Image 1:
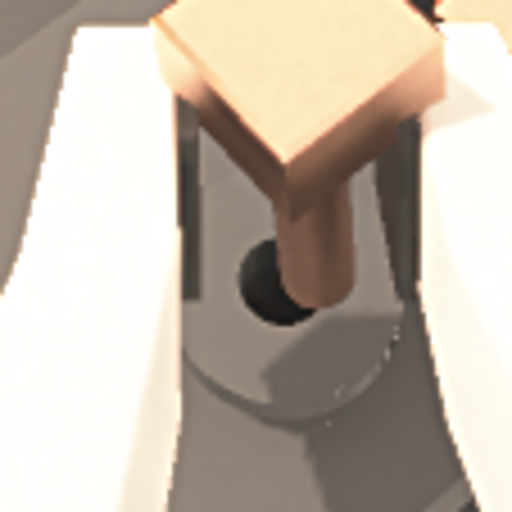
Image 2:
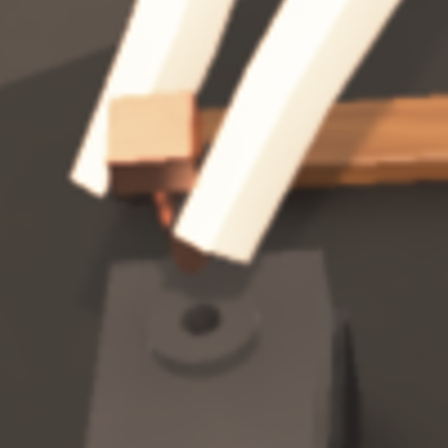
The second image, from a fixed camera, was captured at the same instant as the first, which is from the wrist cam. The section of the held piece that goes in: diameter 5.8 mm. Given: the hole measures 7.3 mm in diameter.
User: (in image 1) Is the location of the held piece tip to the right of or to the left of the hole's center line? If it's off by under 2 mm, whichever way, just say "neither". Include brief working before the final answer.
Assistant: Lower end at (318, 275), hole at (282, 281)
Gap along the axis ≈ 10.5 mm
Pushed straight in, it lands at (312, 316)
Its miss has a component of 34.0 px to the right
Scale that way ≈ 12.44 px/mm
Offset = 34.0 / 12.44 = 2.7 mm
Final answer: right

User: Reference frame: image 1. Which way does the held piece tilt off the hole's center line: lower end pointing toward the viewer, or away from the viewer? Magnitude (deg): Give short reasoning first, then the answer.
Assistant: If it were straight, the held piece would be seen about 18° from end-on
It's seen about 25° from end-on
Its upper end leans 25 - 18 = 7° away from the viewer, so its lower end points toward the viewer
Final answer: toward, 7°

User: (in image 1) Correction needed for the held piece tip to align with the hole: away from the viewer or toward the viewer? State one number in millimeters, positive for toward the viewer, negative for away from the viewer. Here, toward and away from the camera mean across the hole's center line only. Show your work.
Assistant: Image 1: lower end at (318, 275), hole at (282, 281)
Image 2: lower end at (192, 261), hole at (201, 319)
Let g be the gap along the axis, d the offset away from image 1's camera, and s the offset to the right in image 1
s ≈ 2.7 mm
In image 1 it looks 0.8 mm out along the axis: 0.3 g + 0.95 d - 0.03 s = 0.8
In image 2 it looks 9.9 mm out along the axis: 0.7 g - 0.34 d + 0.62 s = 9.9
Solving: g = 10.6 mm, d = -2.4 mm
Final answer: -2.4

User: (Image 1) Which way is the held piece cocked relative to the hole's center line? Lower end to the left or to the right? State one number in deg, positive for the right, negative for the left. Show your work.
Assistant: Lower end at (318, 275)
30 mm back along its center line: (300, 74)
If it were straight, that would be at (339, 129)
The difference has a component of 45.1 px to the left
At about 15.55 px/mm, that's 45.1 / 15.55 = 2.9 mm
Its upper end leans asin(2.9 / 30) = 6° that way, so its lower end points to the right
Final answer: 6

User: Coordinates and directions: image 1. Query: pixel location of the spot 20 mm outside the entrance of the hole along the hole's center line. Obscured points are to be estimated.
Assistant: (290, 196)

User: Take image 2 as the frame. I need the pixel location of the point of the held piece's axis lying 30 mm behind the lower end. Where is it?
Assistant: (156, 149)

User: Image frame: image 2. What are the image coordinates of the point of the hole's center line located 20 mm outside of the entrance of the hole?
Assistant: (182, 236)

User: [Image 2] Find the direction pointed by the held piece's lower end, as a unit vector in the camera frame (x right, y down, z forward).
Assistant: [0.10, 0.54, 0.84]

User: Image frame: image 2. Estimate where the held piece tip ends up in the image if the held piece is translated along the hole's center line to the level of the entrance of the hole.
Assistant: (202, 304)

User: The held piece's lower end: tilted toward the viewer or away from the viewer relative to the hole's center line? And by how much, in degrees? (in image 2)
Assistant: away, 8°

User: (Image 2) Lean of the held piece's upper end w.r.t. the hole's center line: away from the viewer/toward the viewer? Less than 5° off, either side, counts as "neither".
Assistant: toward
